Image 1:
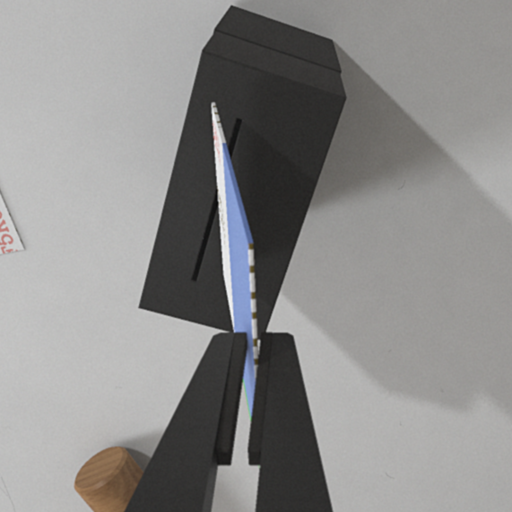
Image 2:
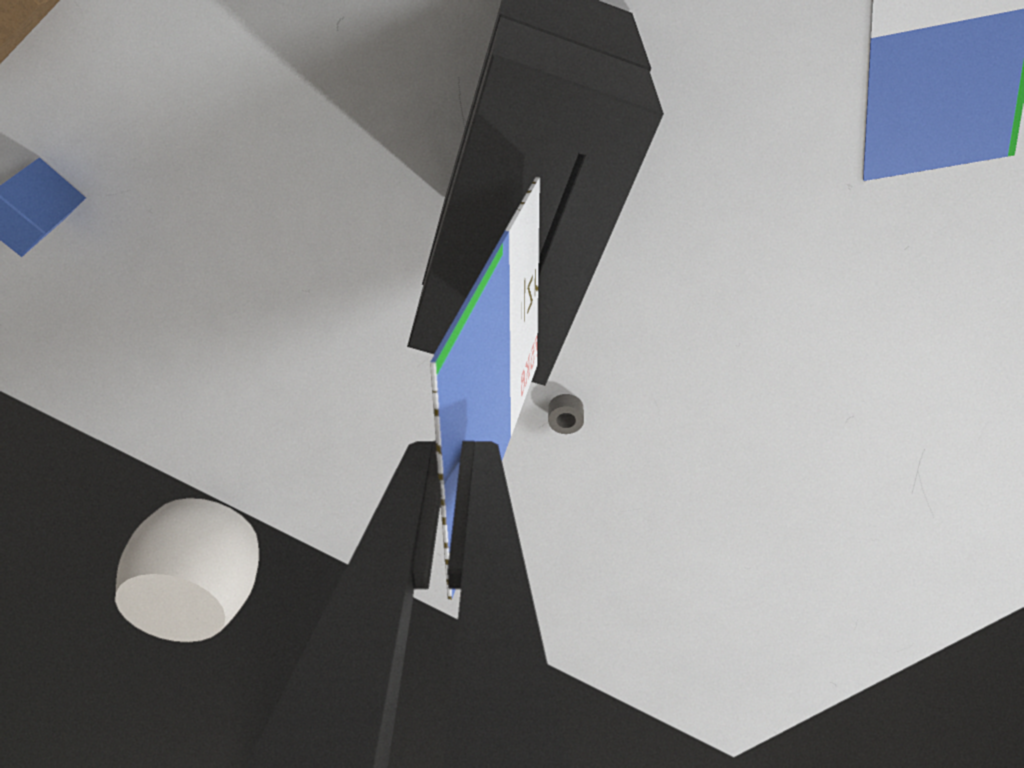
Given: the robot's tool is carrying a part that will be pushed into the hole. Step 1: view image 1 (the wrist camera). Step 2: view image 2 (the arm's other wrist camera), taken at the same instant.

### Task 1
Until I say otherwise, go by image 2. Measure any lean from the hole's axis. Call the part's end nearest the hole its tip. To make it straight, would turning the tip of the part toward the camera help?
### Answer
Yes
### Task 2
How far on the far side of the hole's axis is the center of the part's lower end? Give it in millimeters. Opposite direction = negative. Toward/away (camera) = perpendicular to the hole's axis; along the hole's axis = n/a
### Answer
5.4
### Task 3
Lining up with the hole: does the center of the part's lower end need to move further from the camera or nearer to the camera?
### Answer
Nearer
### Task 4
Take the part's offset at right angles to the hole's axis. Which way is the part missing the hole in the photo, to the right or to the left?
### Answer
It's missing it to the left.
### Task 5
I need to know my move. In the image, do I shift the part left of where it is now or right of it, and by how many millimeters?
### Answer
Right of it, 1.9 mm
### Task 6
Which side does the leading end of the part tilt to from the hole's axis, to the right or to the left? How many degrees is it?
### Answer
Right, 10°
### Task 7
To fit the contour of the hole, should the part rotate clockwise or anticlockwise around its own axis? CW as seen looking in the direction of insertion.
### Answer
Clockwise
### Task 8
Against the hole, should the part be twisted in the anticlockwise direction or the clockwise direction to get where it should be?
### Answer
clockwise
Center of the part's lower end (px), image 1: (219, 193)
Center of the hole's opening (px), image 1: (215, 204)
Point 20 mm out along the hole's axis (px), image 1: (208, 230)
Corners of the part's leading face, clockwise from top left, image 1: (211, 107), (215, 107), (226, 269), (223, 269)
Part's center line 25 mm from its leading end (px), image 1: (227, 230)
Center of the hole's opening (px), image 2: (544, 250)
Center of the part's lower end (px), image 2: (536, 277)
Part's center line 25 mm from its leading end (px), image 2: (516, 324)
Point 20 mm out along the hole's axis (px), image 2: (543, 289)
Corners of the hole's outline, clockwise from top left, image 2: (577, 156), (583, 158), (516, 331), (511, 330)
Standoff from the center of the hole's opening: 5.1 mm
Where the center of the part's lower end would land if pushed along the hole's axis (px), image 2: (536, 268)
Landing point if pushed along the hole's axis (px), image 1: (221, 187)
